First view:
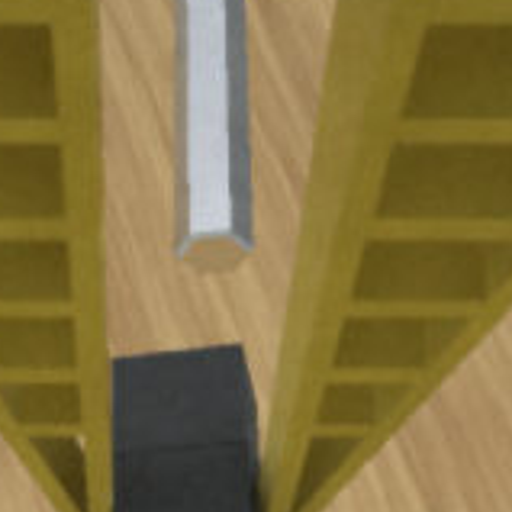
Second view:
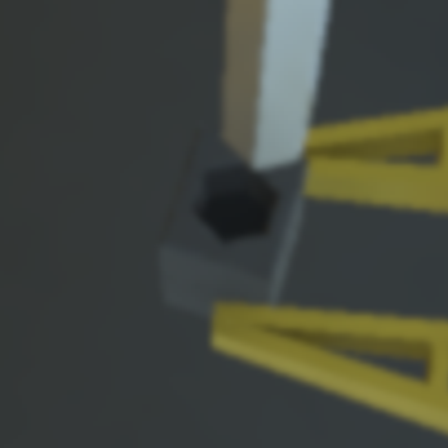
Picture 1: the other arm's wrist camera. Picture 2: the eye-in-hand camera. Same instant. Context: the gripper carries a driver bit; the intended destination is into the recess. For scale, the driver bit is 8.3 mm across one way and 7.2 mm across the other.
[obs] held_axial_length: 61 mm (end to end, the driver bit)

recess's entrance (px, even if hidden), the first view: (186, 378)
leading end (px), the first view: (214, 256)
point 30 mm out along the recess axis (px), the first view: (180, 146)
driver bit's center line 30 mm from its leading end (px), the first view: (210, 39)
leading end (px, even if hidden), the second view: (266, 129)
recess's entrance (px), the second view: (235, 200)
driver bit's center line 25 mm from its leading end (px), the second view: (276, 24)
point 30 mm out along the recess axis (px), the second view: (239, 97)
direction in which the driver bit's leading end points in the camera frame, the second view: [0.01, 0.45, 0.89]
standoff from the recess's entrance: 13.3 mm
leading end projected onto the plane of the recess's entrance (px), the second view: (262, 173)
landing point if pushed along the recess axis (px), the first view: (218, 365)

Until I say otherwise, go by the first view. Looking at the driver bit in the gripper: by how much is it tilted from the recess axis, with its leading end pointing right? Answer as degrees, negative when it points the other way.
-0.9

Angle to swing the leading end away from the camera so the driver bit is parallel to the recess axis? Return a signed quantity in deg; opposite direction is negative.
-0.2

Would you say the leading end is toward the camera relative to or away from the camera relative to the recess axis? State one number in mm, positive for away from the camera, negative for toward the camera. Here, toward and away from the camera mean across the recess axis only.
-2.2

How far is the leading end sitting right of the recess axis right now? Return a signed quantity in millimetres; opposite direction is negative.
3.3

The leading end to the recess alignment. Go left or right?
left
